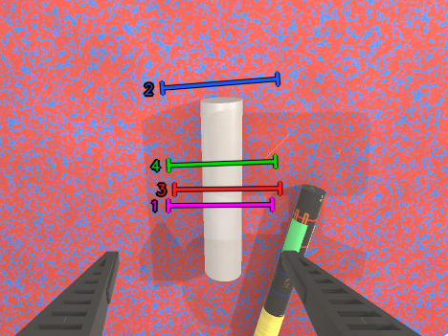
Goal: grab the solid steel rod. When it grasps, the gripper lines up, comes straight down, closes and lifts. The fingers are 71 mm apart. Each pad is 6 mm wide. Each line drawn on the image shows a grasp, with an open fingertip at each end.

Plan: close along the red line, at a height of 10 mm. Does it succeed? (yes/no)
yes
